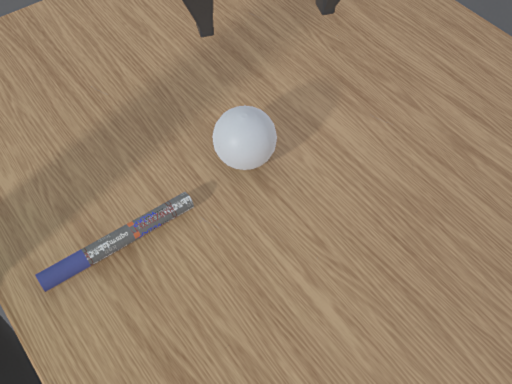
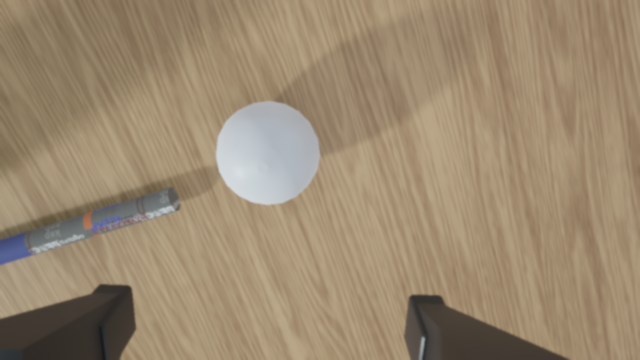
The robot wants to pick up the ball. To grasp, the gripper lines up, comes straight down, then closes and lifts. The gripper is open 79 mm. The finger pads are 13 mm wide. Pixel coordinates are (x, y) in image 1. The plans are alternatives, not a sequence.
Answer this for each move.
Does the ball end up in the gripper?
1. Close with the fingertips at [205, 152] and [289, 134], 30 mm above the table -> Yes.
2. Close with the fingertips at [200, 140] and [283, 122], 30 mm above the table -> Yes.
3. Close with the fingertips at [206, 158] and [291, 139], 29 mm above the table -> Yes.
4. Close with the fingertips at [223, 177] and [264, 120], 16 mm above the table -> Yes.
